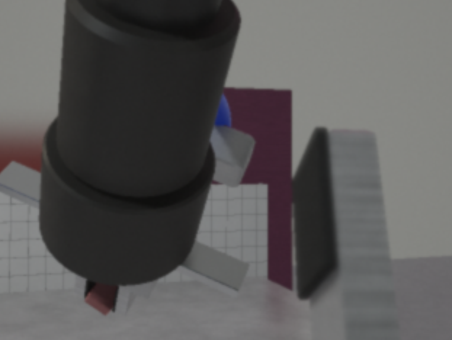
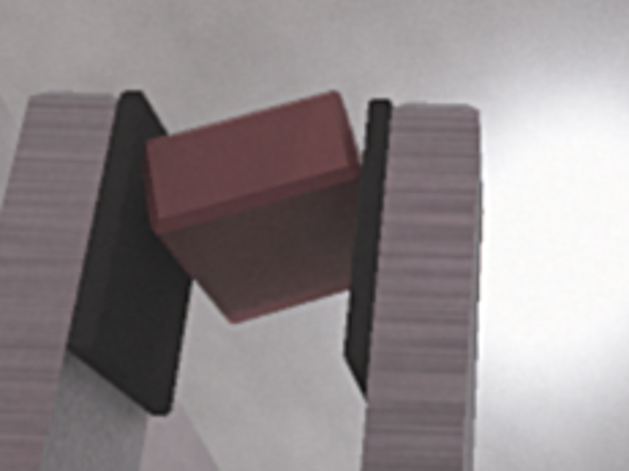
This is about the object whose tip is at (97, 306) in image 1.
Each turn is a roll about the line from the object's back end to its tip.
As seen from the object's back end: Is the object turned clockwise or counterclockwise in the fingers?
Counterclockwise
